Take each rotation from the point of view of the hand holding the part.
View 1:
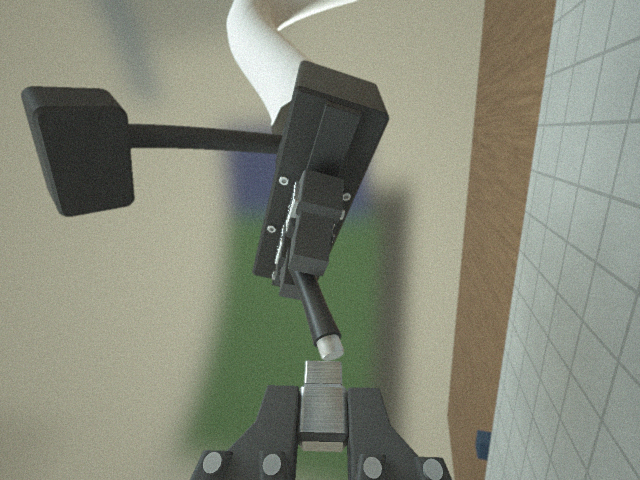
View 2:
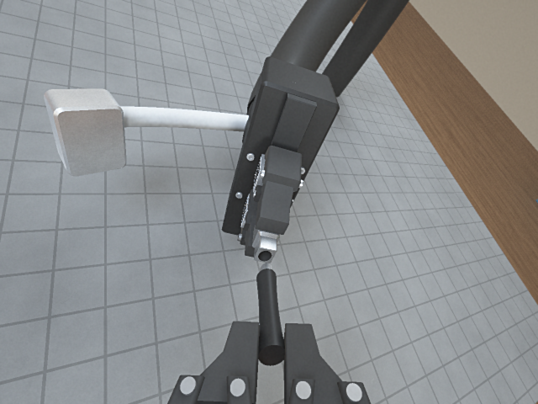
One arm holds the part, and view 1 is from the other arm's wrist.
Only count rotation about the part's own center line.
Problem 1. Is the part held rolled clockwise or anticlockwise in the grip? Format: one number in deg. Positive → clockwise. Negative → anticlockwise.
15
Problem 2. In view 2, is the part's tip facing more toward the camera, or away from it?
Away
